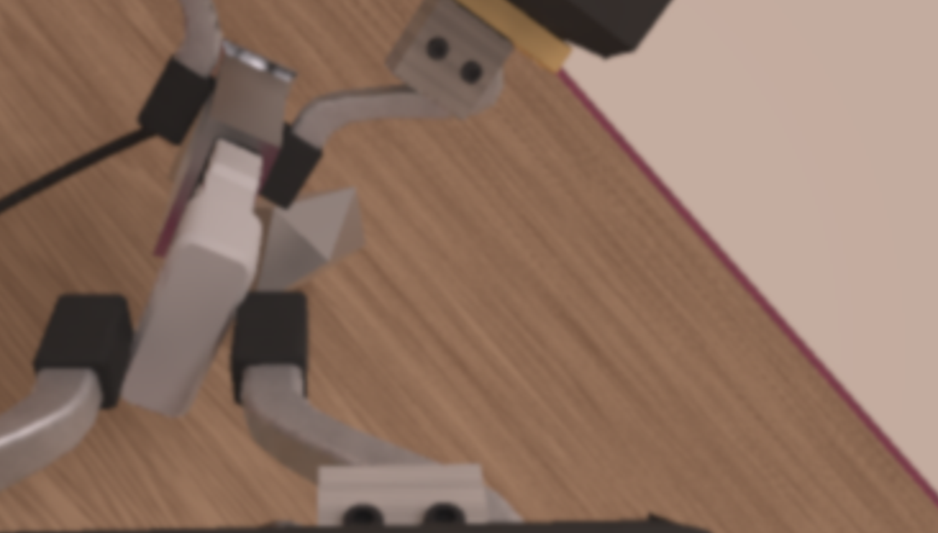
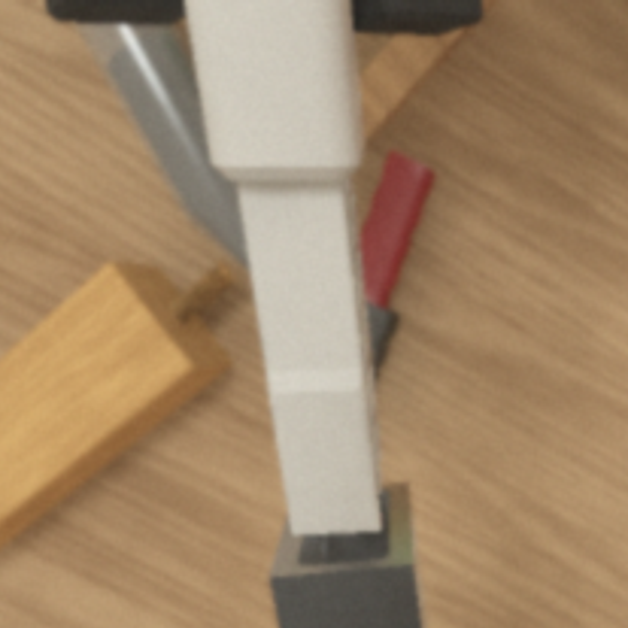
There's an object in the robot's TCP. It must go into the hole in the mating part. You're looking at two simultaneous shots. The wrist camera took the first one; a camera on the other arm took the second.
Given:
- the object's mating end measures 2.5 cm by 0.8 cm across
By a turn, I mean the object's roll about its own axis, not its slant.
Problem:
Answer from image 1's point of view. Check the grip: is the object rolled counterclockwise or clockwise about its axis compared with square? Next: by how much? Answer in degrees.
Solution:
27° clockwise
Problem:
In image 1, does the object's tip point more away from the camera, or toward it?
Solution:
away
